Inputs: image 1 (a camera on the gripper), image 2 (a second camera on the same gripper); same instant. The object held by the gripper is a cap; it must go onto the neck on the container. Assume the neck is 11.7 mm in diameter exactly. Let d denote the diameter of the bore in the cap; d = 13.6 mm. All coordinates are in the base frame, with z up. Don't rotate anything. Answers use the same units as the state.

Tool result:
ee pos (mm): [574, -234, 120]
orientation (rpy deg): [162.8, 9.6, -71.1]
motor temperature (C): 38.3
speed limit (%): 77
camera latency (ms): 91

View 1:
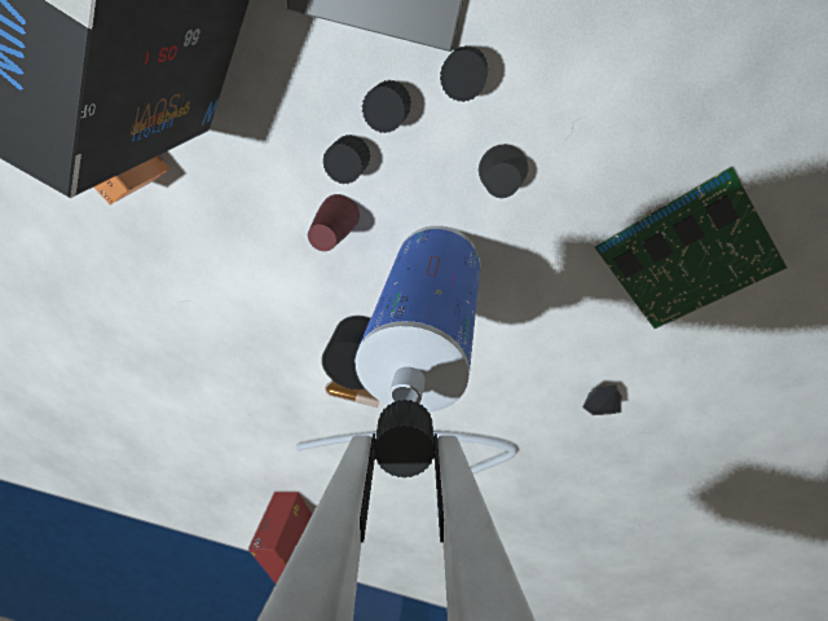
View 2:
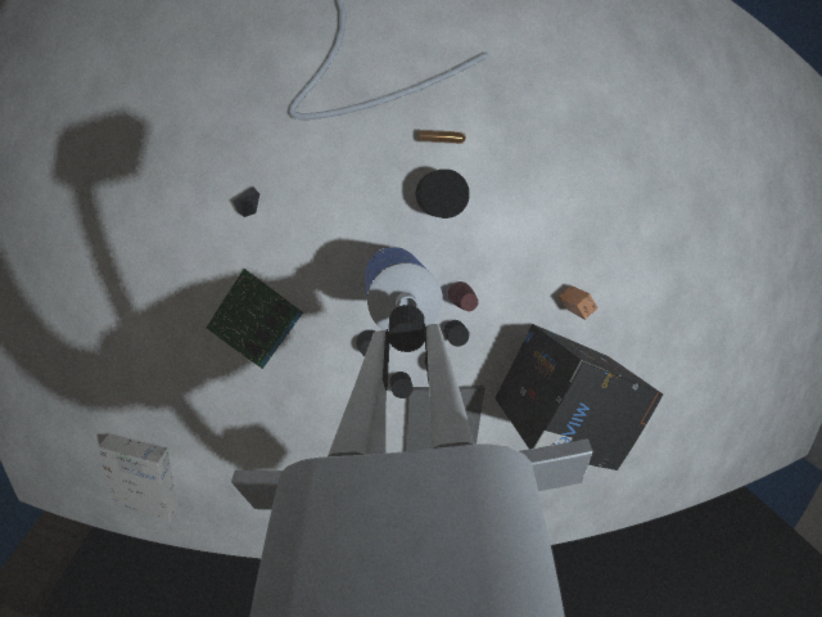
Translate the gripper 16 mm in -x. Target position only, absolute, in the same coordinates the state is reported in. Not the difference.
[558, -234, 120]
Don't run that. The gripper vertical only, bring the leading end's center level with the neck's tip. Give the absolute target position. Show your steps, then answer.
Now at [574, -234, 120]
Move by [0, 0, -14]
x: 574 + 0 = 574
y: -234 + 0 = -234
z: 120 - 14 = 106
=> [574, -234, 106]
